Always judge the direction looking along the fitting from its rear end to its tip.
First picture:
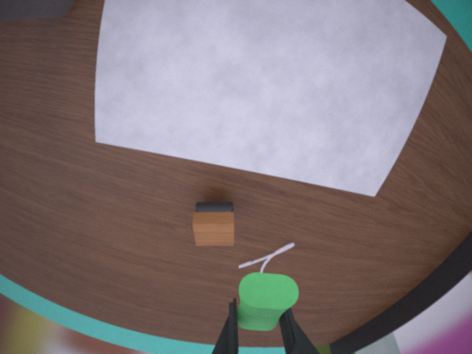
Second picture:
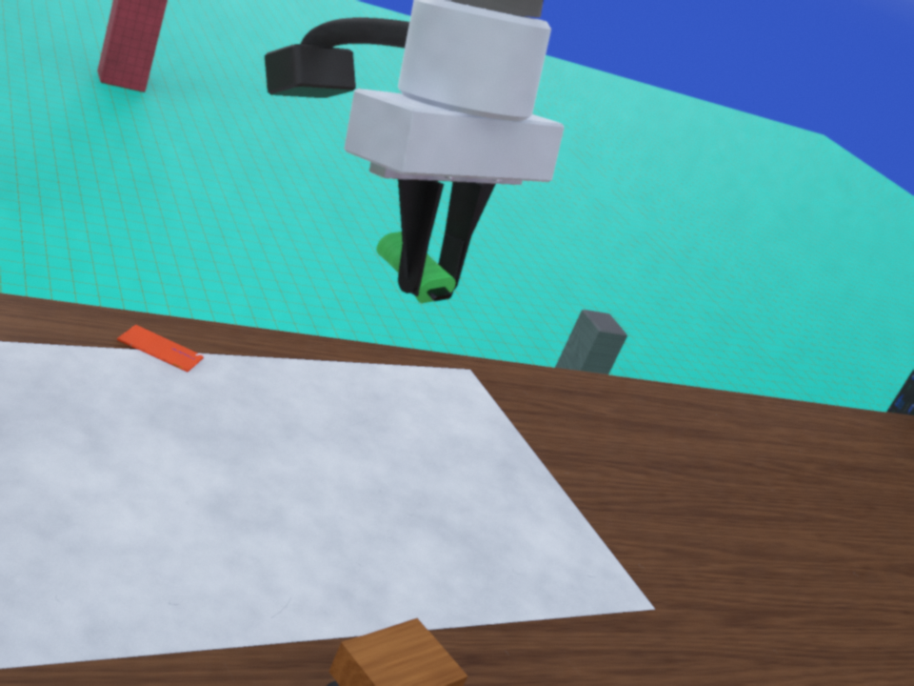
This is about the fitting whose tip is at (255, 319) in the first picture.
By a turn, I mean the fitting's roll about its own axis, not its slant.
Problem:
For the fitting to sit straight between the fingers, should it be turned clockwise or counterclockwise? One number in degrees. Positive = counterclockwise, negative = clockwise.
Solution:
+9
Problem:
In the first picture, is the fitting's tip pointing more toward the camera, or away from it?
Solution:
away
